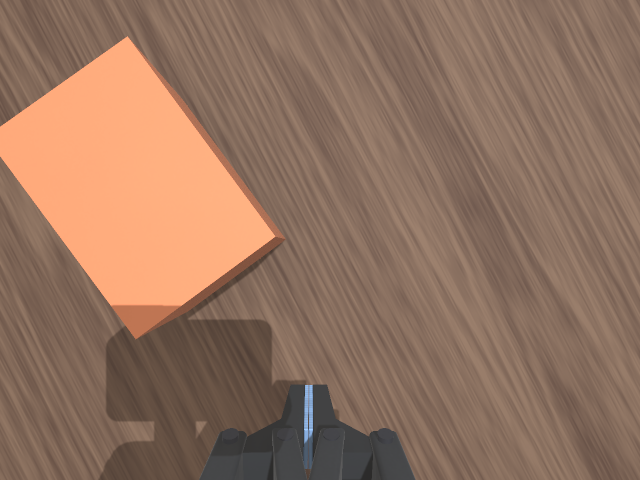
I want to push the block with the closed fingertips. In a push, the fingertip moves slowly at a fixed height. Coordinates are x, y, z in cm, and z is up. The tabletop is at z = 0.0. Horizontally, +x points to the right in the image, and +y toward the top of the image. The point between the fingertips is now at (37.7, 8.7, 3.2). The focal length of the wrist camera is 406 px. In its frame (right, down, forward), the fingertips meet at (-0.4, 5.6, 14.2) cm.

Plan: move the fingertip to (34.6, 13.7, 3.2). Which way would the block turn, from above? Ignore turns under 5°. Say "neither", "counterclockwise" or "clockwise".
neither
